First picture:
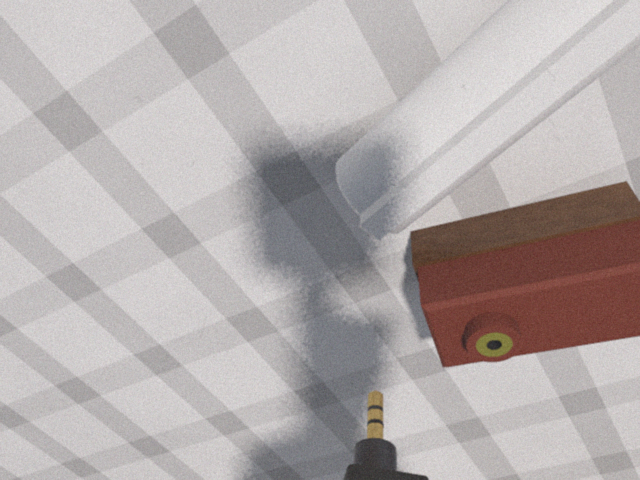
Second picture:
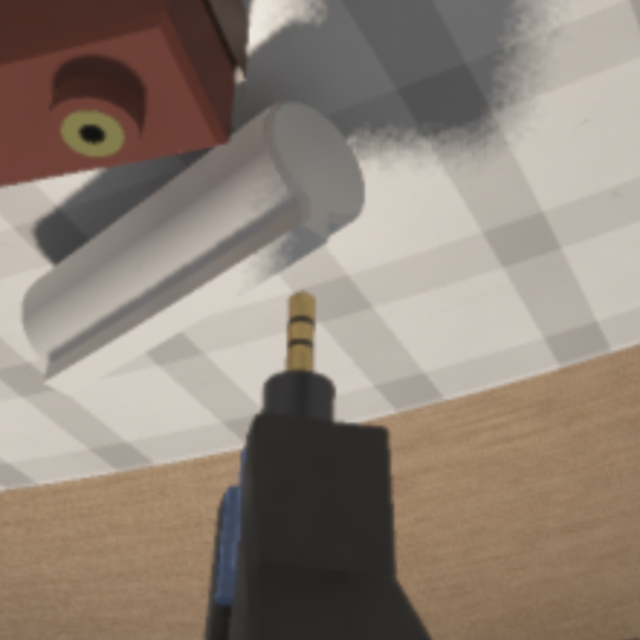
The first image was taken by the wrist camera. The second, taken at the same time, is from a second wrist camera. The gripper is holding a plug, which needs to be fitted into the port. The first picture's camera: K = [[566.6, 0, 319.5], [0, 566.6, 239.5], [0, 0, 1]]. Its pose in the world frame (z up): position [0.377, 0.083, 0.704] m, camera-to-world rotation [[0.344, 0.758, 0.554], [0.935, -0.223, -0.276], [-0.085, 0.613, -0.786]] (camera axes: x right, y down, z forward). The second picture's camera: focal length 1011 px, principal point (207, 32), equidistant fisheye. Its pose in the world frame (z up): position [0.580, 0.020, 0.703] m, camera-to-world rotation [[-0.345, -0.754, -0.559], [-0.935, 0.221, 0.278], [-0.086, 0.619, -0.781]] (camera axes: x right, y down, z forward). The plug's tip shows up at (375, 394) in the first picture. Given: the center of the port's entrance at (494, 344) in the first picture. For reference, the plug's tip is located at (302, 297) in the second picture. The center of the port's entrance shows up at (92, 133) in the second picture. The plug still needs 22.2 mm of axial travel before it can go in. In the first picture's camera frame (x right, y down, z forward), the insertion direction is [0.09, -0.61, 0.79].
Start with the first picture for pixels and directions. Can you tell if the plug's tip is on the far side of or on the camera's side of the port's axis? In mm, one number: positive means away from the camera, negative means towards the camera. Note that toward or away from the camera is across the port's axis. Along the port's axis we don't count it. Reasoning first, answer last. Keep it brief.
The first picture: leading end at (375, 394), port at (494, 344)
The second picture: leading end at (302, 297), port at (92, 133)
Let g be the gap along the axis, d the offset away from the first picture's camera, and s the offset to the right in the first picture
s ≈ -29.0 mm
In the first picture it looks 7.0 mm out along the axis: 0.75 g + 0.65 d + 0.08 s = 7.0
In the second picture it looks 14.4 mm out along the axis: 0.71 g - 0.63 d + 0.3 s = 14.4
Solving: g = 22.4 mm, d = -11.5 mm
Answer: -11.5
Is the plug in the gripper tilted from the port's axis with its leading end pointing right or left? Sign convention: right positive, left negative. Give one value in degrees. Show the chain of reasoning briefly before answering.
Leading end at (375, 394)
10 mm back along its center line: (375, 433)
If it were straight, that would be at (375, 433)
The difference has a component of 0.1 px right
At about 4.72 px/mm, that's 0.1 / 4.72 = 0.0 mm
Its back end leans asin(0.0 / 10) = 0° that way
Answer: 0
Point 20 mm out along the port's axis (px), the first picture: (507, 410)
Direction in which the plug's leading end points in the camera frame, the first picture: [0.08, -0.61, 0.79]
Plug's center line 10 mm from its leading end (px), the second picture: (300, 361)
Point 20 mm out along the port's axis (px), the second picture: (66, 240)
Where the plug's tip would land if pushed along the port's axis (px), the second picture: (305, 174)
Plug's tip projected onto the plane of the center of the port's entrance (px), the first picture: (376, 322)
